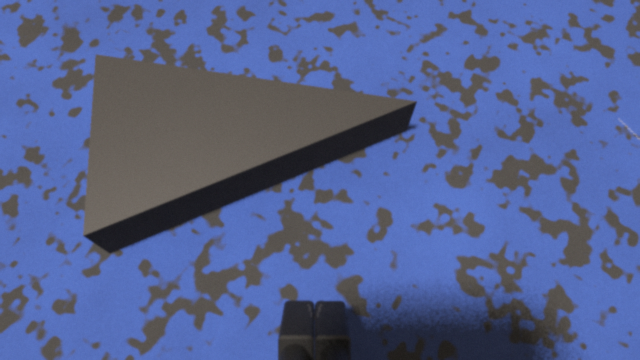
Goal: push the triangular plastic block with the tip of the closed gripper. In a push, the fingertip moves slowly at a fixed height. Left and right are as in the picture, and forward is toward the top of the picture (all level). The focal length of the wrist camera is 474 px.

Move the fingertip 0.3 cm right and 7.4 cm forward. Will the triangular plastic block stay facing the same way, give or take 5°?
No.

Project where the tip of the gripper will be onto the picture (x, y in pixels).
(325, 96)

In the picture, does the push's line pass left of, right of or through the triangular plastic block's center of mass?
Right of it
